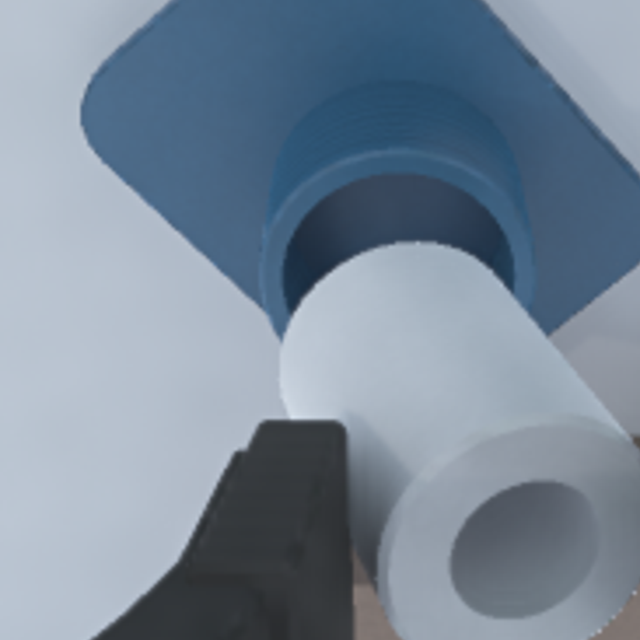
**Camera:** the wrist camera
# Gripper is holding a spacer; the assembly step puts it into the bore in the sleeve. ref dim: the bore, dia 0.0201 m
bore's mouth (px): (399, 280)
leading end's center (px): (402, 357)
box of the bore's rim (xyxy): [282, 173, 514, 381]
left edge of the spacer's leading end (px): (279, 377)
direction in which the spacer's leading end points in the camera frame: [-0.36, -0.40, 0.84]
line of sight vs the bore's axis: 26°
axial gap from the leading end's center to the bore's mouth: 14.0 mm
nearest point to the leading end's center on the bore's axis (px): (401, 357)

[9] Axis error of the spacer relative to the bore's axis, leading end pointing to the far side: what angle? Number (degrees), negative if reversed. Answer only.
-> 1

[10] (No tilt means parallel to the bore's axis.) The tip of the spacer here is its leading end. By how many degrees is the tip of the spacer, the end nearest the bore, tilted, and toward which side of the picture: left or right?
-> 15° to the left

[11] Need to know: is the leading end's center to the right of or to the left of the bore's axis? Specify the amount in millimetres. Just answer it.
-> 0.0 mm

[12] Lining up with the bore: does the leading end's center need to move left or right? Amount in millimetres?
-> 0.0 mm
